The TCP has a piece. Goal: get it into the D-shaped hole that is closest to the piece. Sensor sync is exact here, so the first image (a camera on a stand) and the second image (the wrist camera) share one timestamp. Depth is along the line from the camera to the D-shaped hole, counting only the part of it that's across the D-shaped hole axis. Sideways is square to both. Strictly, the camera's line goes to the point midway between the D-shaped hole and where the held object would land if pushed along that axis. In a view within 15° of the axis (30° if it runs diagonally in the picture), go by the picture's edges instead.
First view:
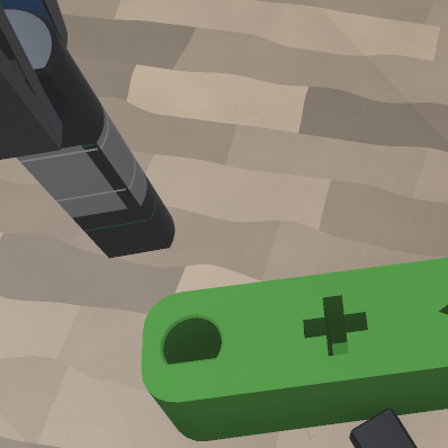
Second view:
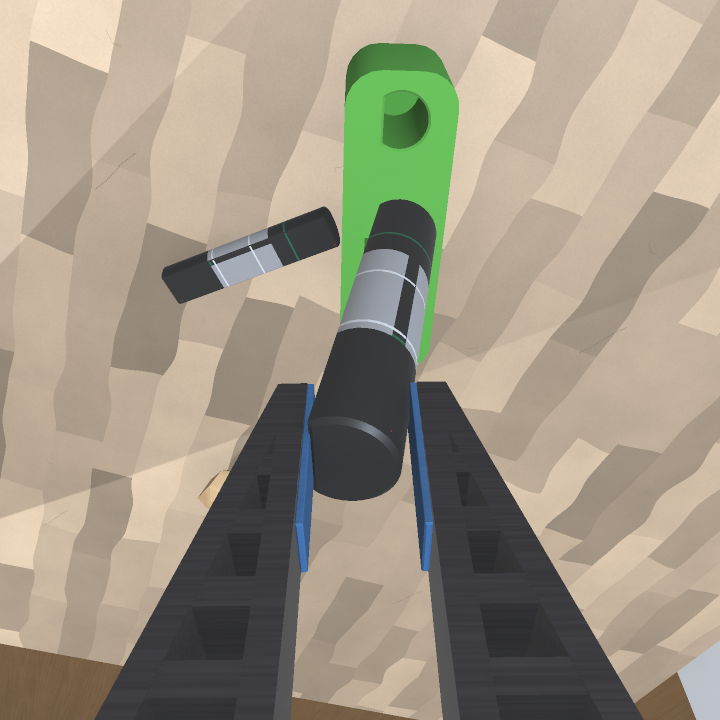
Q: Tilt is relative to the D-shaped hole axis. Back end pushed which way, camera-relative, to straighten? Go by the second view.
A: Away from the camera.
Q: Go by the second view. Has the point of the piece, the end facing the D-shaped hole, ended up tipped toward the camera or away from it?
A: Away from it
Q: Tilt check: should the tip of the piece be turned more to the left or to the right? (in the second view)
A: left
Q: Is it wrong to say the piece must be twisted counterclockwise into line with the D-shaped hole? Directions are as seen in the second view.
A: Yes
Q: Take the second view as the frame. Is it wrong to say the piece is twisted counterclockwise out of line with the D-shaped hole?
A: No
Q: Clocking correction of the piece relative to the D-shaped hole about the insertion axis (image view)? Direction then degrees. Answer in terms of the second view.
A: CW 3 deg
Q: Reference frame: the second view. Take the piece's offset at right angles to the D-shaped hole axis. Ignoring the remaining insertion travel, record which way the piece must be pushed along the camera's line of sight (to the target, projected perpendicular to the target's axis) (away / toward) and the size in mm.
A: Toward, 2.6 mm
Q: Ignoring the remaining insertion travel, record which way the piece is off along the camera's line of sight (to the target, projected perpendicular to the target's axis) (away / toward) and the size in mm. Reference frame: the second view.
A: Away, 2.6 mm
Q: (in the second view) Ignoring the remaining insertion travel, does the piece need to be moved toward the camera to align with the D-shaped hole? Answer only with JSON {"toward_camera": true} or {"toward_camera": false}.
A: {"toward_camera": true}
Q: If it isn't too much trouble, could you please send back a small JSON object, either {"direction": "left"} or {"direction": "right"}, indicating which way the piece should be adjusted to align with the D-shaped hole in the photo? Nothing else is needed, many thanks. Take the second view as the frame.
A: {"direction": "right"}
